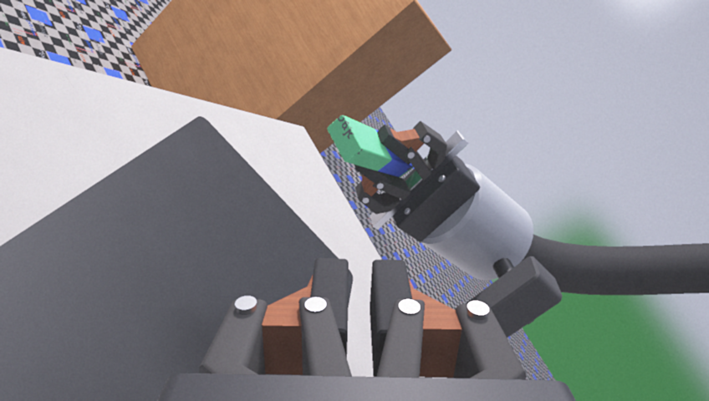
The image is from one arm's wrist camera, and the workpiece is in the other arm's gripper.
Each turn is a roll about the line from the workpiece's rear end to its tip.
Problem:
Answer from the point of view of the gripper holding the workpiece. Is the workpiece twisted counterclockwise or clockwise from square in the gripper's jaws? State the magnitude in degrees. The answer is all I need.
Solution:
counterclockwise, 9°
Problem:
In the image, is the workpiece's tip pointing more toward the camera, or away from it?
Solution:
toward
